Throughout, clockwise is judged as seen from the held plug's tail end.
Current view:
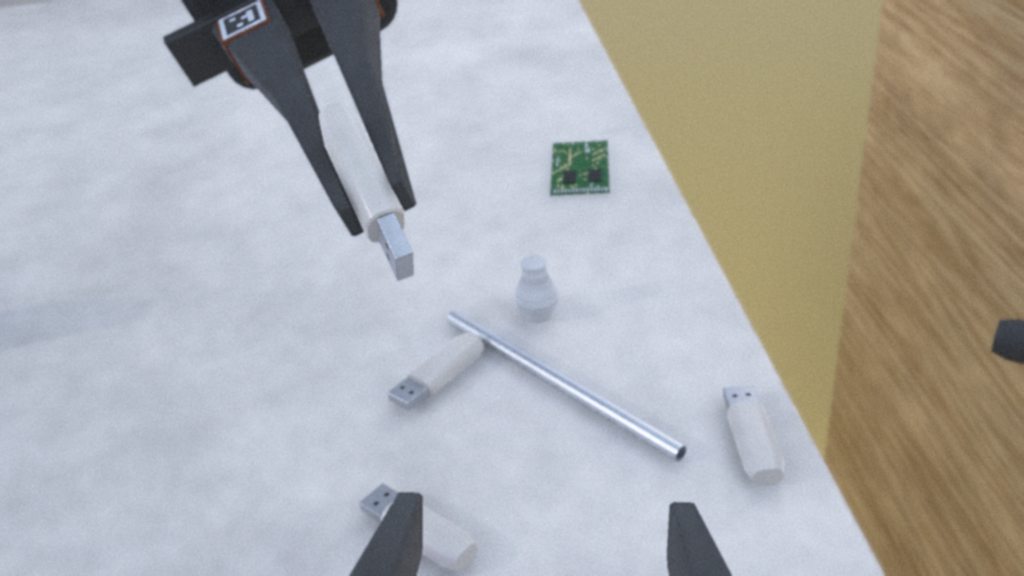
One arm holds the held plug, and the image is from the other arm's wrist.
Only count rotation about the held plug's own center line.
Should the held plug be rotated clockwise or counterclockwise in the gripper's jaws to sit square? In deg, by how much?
clockwise, 14°
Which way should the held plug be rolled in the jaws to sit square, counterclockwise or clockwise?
clockwise
